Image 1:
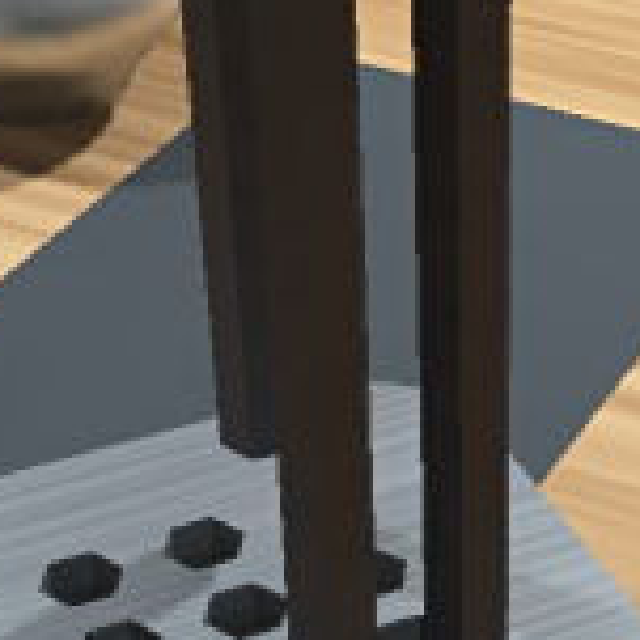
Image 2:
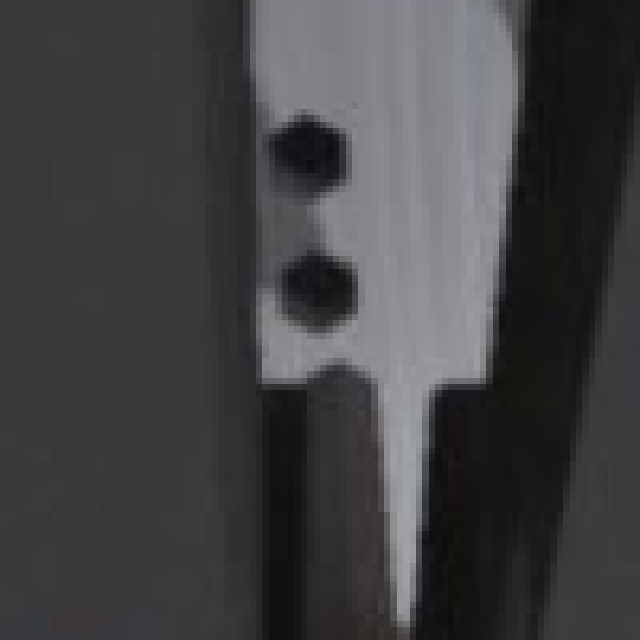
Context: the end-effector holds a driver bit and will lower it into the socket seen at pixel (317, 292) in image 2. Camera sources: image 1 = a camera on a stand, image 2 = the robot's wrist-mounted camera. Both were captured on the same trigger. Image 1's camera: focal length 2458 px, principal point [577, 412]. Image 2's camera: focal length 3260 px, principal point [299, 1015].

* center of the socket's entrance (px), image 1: [203, 543]
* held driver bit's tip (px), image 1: [261, 439]
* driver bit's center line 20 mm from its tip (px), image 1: [245, 234]
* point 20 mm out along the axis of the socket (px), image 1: [186, 348]
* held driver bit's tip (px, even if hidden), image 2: [337, 399]
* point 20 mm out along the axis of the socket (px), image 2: [314, 375]
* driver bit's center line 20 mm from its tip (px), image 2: [342, 491]
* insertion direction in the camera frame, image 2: [0.02, -0.50, 0.87]
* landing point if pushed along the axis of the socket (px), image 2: [338, 365]
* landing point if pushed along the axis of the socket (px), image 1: [266, 515]
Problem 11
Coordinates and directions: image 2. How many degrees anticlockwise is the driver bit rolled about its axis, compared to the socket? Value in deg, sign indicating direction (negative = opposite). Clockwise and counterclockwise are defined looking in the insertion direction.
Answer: -5
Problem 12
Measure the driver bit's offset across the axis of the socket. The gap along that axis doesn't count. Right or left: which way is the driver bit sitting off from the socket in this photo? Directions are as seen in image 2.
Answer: right
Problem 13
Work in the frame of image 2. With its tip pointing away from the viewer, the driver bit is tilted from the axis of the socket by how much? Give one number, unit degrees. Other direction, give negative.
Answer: 0
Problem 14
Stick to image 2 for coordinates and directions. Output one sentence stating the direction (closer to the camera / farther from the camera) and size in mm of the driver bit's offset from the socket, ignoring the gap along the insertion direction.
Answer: The driver bit is 6.0 mm farther from the camera.
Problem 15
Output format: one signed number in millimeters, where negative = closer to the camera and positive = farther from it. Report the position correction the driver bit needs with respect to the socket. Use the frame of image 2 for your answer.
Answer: -6.0
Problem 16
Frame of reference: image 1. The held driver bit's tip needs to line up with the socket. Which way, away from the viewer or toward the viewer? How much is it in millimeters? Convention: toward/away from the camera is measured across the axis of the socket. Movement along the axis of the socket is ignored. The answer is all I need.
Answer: 3.1 mm toward
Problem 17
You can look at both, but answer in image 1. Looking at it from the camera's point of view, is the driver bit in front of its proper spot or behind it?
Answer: behind
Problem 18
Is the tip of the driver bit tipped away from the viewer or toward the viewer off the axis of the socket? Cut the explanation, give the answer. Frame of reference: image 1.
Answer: toward
